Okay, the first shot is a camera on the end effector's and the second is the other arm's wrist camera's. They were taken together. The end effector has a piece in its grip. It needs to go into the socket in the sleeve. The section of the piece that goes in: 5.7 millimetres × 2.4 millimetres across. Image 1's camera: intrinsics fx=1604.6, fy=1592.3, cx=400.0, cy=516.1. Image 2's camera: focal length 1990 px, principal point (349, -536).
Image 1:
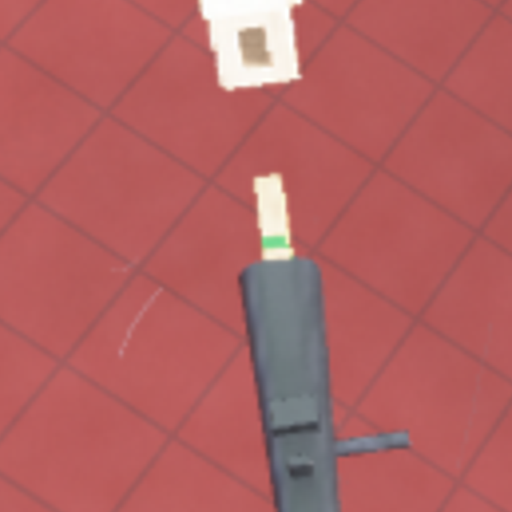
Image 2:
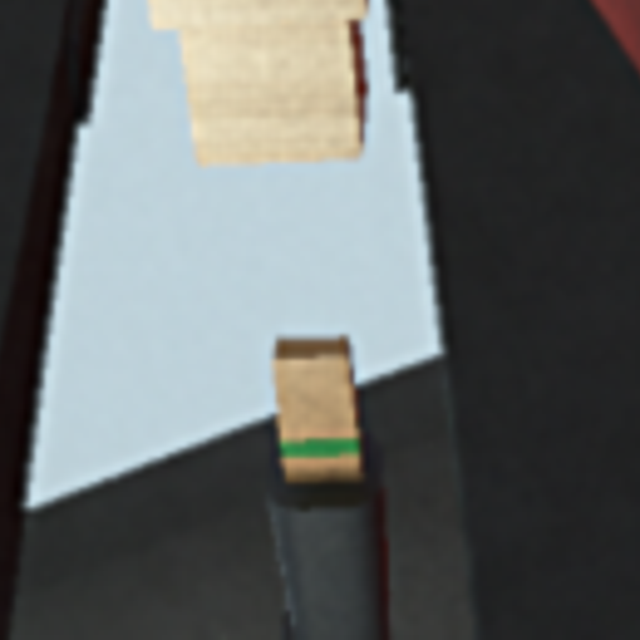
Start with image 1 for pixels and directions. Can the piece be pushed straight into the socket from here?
Yes. It's lined up and straight, so push it straight in.
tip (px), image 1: (270, 192)
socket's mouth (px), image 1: (253, 50)
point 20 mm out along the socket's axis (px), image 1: (273, 202)
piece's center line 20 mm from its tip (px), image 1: (290, 361)
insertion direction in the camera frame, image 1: [-0.14, -0.90, 0.42]
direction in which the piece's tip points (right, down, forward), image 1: [-0.13, -0.90, 0.42]
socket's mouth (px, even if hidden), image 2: (285, 130)
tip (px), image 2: (310, 347)
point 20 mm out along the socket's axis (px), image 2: (312, 362)
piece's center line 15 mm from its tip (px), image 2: (329, 510)
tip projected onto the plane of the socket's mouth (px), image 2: (285, 129)
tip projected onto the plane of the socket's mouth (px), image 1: (252, 50)
